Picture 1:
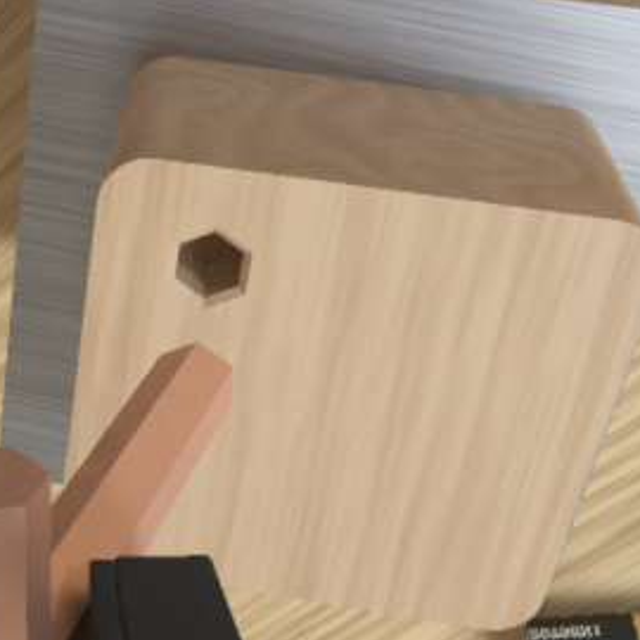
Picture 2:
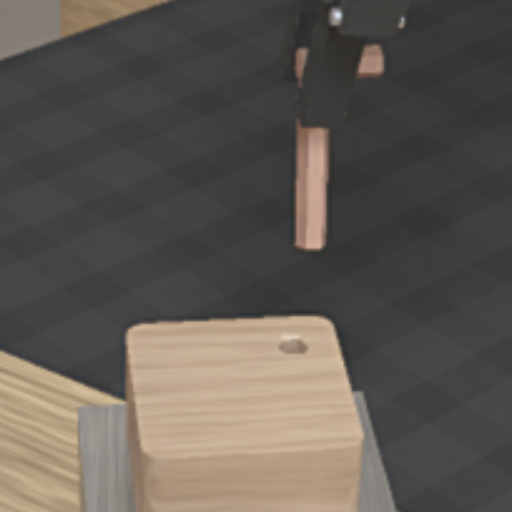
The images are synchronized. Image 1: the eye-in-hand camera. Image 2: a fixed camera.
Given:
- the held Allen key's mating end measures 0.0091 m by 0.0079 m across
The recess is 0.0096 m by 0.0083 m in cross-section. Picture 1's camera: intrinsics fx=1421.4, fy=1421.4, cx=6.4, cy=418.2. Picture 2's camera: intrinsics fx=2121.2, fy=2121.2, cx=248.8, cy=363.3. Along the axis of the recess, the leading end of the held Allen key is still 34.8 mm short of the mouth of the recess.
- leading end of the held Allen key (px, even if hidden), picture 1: (197, 377)
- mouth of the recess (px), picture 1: (208, 268)
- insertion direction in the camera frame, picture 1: [0.16, -0.52, 0.84]
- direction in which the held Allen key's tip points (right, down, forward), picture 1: [0.39, -0.46, 0.80]
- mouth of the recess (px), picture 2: (293, 344)
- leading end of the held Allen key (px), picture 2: (310, 246)
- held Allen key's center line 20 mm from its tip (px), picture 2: (311, 180)
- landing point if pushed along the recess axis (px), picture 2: (305, 343)
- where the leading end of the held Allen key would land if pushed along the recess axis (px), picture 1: (211, 240)
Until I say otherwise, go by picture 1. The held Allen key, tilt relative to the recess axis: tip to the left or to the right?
right
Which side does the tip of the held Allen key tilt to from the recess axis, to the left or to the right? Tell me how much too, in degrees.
14° right
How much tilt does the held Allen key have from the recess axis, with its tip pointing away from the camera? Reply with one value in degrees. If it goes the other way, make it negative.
2
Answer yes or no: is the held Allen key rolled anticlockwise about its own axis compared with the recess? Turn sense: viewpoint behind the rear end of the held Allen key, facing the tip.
yes
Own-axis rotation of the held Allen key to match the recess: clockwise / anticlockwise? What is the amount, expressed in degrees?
6° clockwise
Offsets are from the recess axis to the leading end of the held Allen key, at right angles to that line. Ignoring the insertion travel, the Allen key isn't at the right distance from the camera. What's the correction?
Move it farther from the camera.
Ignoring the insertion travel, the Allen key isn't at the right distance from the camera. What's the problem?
It's too close to the camera.
